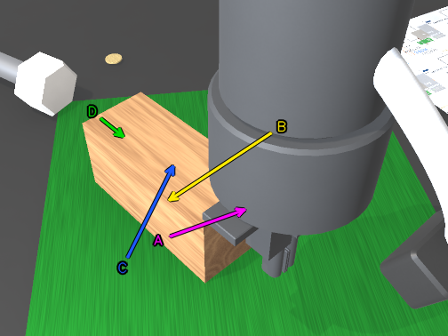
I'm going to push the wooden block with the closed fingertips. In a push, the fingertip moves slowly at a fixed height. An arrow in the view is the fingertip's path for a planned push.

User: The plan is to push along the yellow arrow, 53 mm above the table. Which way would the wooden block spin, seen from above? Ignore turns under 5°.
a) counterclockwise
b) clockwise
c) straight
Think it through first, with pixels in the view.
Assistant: The push goes from (270, 133) to (169, 199).
In the view, it goes mostly left.
The center of mass is at (170, 180). Projected to the push's height, it's at (169, 162).
The push's line passes below the center of mass.
Pushing left, below the center of mass, turns it clockwise.
Answer: b
